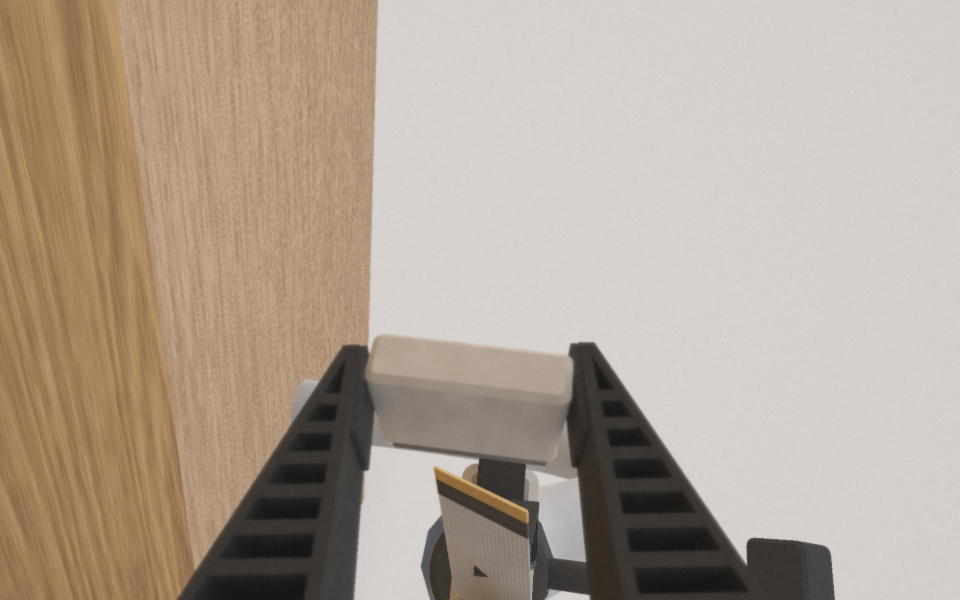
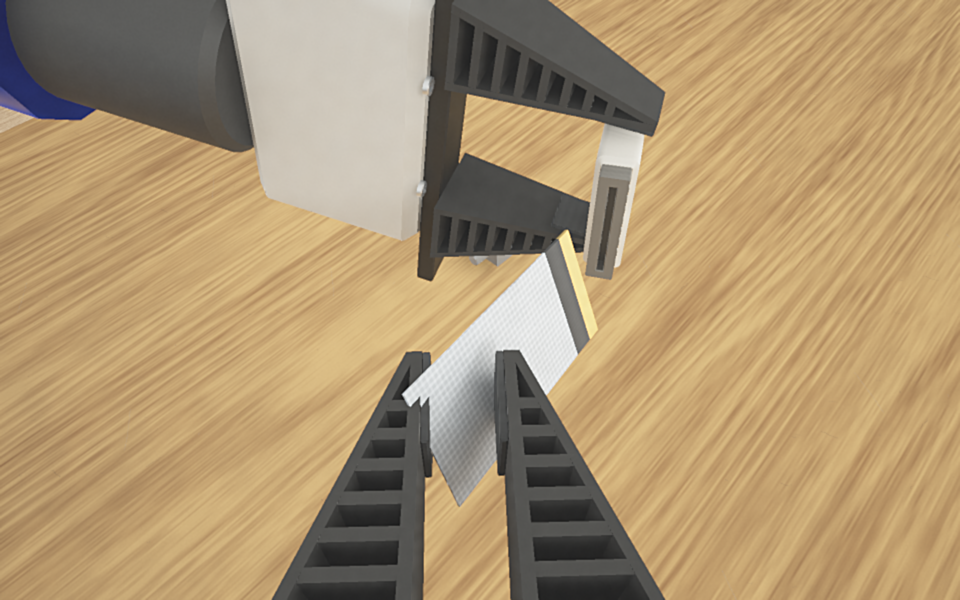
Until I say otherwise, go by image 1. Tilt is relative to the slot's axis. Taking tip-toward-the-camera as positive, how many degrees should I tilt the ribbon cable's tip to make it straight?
20.1 degrees
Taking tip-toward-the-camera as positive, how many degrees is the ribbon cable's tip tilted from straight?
-20.1 degrees
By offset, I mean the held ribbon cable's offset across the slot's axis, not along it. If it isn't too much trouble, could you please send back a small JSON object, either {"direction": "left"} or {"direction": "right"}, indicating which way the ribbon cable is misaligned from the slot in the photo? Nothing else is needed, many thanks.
{"direction": "right"}
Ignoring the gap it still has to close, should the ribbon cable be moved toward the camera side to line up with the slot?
No
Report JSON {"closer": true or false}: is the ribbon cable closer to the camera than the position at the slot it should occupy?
{"closer": true}
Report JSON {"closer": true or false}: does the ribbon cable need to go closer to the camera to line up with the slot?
{"closer": false}
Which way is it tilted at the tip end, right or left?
left
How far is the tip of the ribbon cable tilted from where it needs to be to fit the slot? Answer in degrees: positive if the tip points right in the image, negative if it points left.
-3.6°
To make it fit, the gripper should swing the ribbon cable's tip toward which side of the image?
Right
